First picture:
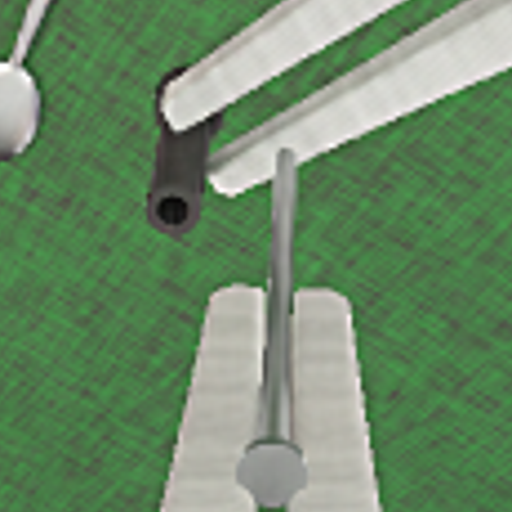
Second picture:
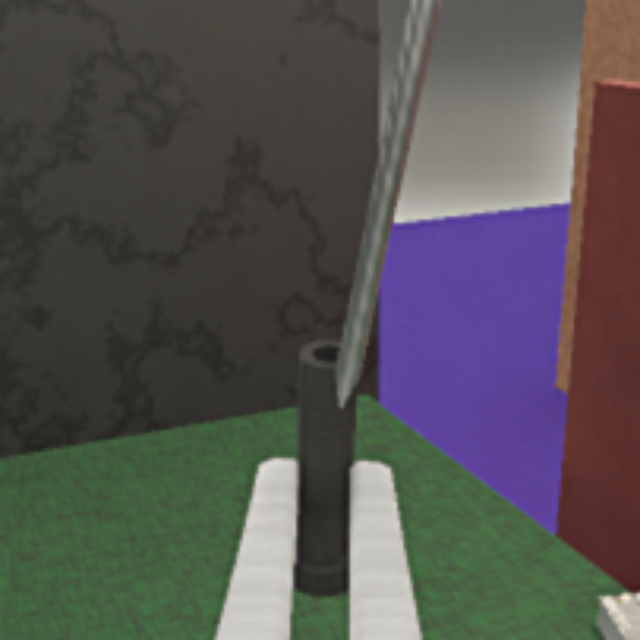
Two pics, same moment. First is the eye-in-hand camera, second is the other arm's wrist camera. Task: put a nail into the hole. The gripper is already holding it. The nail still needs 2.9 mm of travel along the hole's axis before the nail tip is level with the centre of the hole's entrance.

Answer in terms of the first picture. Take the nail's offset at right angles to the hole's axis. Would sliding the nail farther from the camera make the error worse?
No
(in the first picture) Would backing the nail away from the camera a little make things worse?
No
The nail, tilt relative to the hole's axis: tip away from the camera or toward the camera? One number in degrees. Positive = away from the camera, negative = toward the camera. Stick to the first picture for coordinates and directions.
9
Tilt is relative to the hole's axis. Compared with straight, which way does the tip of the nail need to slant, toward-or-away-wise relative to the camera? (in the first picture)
Toward the camera
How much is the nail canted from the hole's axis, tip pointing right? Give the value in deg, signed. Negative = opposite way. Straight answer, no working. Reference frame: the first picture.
1
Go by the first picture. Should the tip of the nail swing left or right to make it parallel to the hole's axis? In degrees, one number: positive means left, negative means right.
1
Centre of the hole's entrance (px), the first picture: [173, 211]
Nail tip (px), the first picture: [286, 148]
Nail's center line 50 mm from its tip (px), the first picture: [278, 338]
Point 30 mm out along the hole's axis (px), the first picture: [149, 358]
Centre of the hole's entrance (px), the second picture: [329, 353]
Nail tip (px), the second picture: [341, 406]
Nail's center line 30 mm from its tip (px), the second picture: [409, 77]
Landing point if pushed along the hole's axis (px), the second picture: [339, 432]
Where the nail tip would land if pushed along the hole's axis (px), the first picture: [287, 136]
